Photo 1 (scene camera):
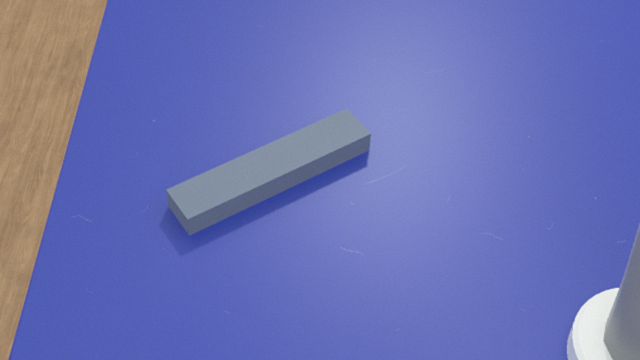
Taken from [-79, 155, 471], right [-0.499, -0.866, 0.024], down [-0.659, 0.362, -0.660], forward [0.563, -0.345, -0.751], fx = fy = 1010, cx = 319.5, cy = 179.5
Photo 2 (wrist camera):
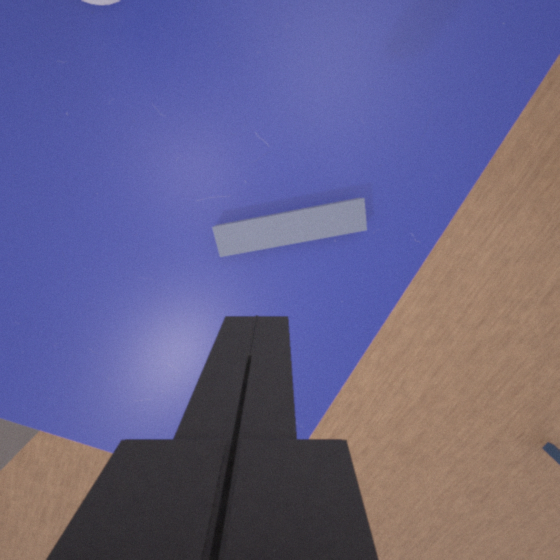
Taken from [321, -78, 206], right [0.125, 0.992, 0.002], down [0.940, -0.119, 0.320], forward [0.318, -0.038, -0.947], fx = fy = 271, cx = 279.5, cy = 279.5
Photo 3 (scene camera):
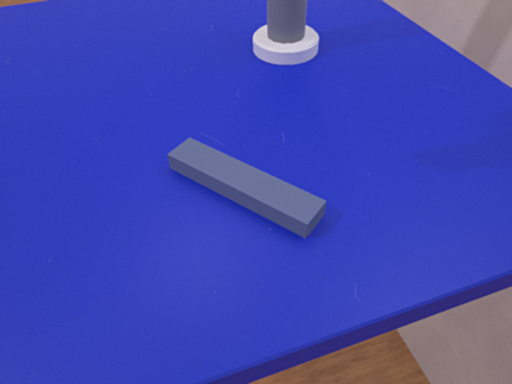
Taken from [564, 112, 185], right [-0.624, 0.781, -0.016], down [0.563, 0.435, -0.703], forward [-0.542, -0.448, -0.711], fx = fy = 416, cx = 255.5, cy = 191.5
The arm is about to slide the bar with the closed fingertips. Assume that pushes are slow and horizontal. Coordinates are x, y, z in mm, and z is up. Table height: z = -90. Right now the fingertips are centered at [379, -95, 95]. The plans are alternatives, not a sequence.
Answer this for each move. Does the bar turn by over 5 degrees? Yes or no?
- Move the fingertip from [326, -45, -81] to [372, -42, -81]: Yes
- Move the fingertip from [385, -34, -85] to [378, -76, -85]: No
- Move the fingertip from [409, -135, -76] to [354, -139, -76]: Yes
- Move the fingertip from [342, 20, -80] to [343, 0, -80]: No
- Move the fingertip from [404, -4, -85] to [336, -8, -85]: Yes
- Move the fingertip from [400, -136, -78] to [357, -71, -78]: Yes
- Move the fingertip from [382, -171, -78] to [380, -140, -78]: No
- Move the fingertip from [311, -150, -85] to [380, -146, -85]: Yes
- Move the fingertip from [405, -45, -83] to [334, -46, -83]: Yes
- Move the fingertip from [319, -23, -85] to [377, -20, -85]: Yes
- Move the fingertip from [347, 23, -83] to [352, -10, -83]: No
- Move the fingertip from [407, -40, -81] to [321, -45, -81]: Yes
